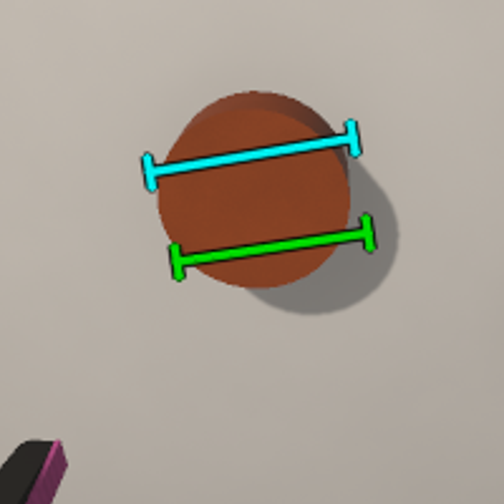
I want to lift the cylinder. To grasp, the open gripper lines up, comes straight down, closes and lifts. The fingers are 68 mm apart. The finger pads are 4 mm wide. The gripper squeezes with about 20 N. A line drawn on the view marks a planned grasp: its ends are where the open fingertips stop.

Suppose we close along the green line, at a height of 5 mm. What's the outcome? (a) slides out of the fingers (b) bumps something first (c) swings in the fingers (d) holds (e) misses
a
